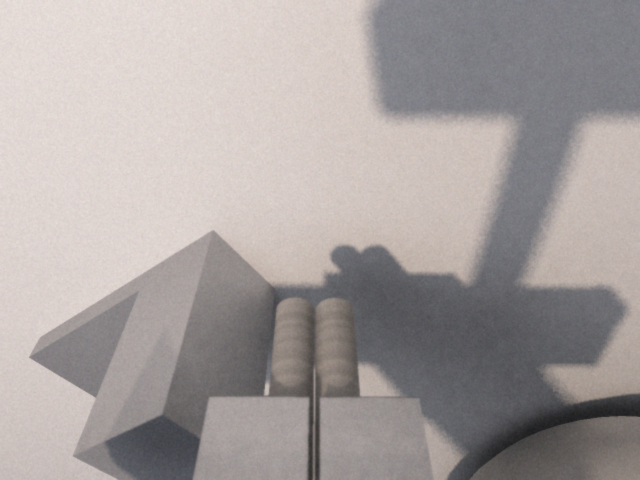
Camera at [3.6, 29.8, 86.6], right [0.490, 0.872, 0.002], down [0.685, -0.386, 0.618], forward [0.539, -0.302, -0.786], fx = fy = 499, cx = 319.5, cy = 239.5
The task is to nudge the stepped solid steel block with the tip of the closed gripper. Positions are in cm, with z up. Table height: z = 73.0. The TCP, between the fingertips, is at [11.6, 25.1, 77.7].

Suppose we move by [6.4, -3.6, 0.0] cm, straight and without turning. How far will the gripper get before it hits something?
All the way

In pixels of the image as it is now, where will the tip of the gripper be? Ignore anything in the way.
[316, 460]

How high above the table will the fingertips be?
4.7 cm
